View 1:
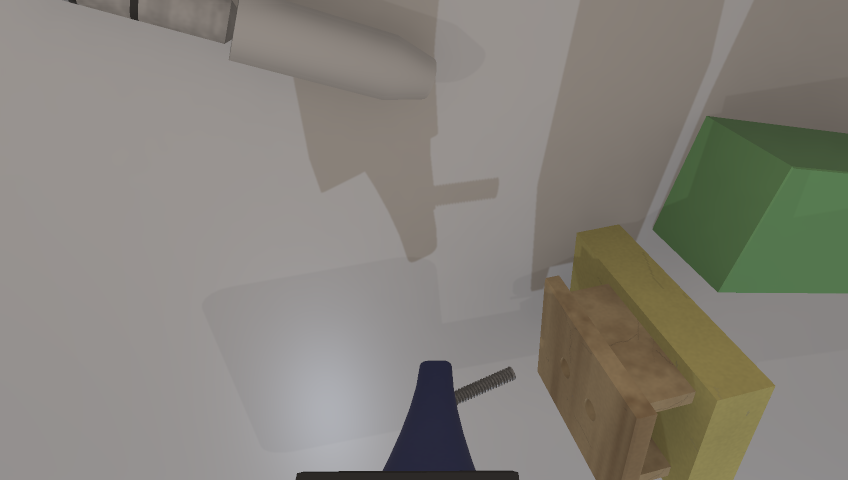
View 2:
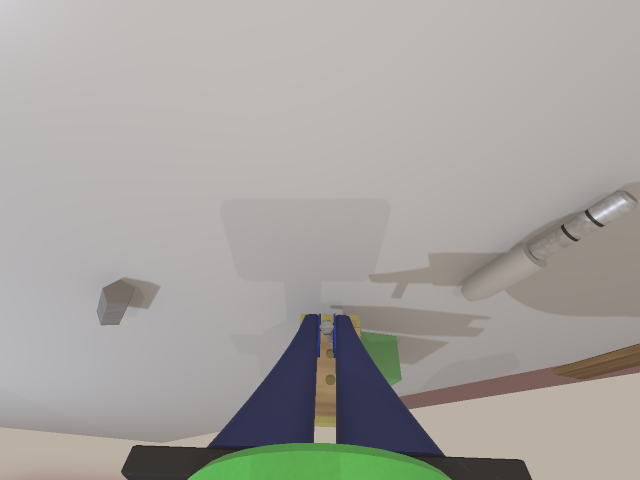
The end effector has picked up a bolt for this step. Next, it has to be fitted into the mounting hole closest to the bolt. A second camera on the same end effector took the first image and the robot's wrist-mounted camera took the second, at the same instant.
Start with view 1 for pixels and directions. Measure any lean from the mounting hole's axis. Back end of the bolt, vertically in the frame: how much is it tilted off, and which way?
9.9°, down

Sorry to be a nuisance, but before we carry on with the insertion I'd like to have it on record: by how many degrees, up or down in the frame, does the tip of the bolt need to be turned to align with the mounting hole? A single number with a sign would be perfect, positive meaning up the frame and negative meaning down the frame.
-9.9°

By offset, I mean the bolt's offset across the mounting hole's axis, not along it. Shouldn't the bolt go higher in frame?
No

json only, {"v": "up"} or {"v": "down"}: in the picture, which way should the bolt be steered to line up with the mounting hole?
{"v": "down"}

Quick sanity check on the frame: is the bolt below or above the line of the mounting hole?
Above
